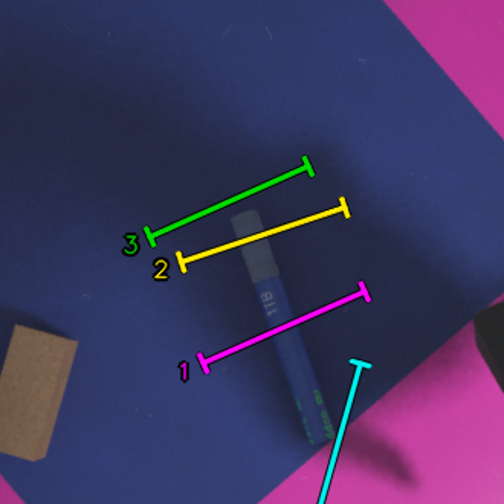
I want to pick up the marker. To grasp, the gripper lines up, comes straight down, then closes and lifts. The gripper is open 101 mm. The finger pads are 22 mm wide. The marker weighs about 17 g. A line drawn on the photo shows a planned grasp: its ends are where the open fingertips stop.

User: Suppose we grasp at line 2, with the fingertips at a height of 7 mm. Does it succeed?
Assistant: Yes
